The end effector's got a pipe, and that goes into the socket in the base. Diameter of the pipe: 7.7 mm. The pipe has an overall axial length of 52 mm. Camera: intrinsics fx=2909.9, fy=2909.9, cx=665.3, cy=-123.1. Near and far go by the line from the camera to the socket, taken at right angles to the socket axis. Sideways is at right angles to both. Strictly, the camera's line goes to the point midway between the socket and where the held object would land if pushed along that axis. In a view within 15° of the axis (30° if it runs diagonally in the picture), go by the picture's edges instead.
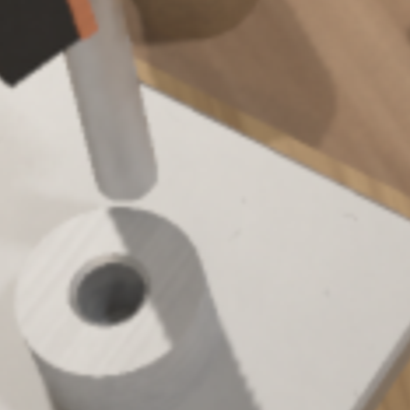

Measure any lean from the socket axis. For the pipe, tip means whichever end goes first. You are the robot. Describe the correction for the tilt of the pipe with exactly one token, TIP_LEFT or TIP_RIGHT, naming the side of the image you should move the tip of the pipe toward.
TIP_RIGHT
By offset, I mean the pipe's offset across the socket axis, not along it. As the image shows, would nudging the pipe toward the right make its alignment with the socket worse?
Yes
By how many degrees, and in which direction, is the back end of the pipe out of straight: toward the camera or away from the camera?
2°, away from the camera
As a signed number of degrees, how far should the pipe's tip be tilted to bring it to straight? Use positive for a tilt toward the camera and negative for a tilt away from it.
-2°
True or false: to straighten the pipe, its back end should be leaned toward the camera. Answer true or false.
true
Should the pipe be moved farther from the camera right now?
No
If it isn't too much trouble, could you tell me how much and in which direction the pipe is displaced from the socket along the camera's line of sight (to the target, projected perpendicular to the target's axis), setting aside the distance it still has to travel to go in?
13.4 mm away from the camera
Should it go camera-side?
Yes.
